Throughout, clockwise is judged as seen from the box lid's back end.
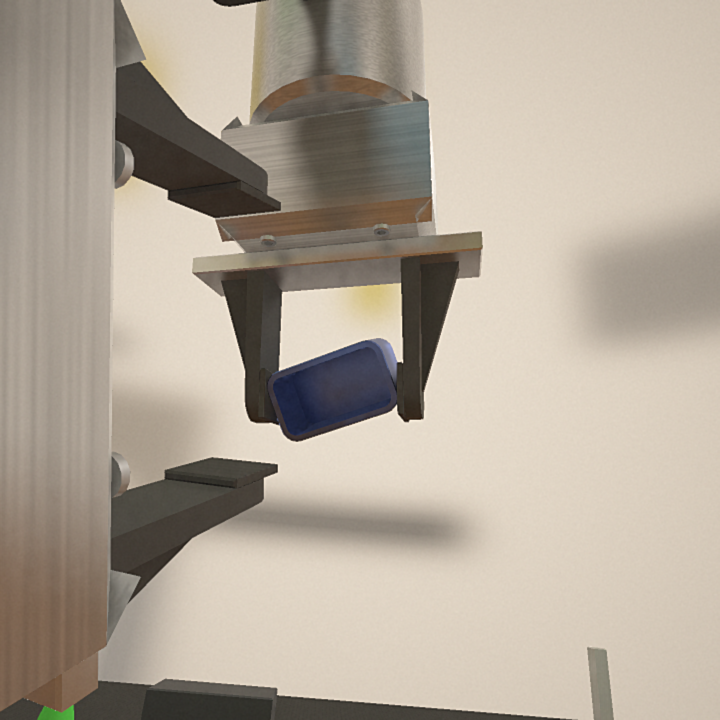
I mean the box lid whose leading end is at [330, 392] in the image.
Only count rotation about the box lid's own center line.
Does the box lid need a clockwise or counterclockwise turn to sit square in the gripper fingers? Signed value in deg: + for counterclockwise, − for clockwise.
17
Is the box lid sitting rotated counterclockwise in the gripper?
No
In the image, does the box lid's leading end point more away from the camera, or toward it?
Toward
